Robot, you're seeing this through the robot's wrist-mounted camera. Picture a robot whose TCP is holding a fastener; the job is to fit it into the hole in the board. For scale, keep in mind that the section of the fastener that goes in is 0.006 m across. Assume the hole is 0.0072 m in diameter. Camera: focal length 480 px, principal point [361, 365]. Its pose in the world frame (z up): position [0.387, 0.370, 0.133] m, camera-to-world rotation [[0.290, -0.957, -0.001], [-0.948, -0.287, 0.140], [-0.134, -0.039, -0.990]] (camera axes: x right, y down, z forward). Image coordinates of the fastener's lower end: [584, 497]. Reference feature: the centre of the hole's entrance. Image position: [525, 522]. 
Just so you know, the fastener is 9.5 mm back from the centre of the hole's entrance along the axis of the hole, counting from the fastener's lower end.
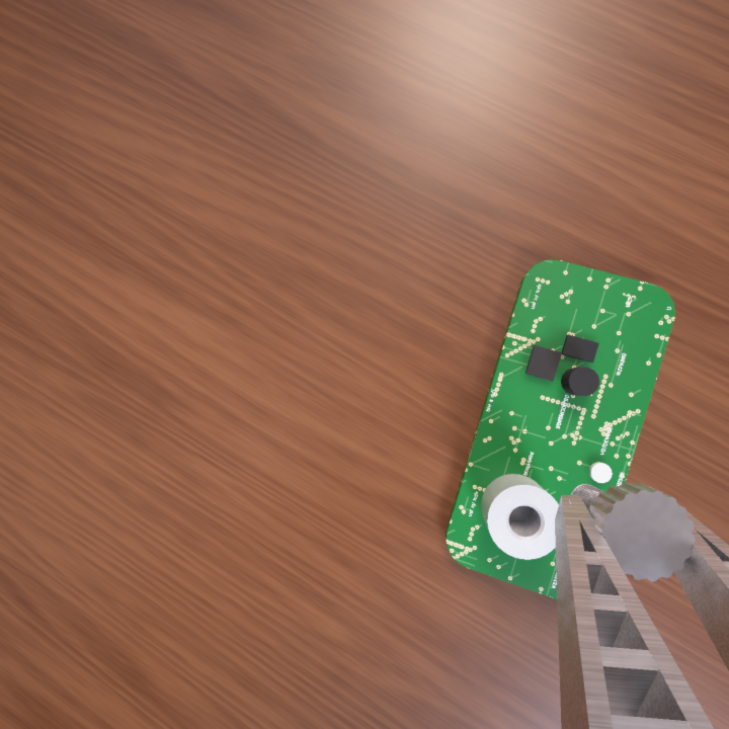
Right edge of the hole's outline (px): [541, 522]
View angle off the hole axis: 19 degrees
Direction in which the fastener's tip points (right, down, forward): [0.04, 0.02, 1.00]
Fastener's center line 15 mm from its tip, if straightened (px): [612, 517]
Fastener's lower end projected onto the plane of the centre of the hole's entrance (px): [571, 487]

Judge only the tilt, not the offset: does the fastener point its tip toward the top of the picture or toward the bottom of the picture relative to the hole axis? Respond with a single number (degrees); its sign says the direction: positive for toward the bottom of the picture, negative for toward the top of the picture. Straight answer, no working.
-1

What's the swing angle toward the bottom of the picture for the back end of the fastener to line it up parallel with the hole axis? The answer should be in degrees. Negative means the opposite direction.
-1

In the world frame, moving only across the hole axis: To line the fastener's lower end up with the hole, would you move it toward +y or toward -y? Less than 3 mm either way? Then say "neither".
+y

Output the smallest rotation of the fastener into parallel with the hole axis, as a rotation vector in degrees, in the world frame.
[-5, -1, 0]

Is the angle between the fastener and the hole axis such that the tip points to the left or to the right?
Left

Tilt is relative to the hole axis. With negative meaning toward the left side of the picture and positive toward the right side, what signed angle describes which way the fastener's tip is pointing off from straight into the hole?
-5°

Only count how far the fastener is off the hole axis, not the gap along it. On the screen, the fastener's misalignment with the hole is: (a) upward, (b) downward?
(a) upward

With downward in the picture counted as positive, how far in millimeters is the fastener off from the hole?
-8.0 mm

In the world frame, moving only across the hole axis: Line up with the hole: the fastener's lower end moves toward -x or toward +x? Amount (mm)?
10.6 mm -x

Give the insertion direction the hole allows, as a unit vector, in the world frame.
[0.00, 0.00, -1.00]
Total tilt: 5 degrees
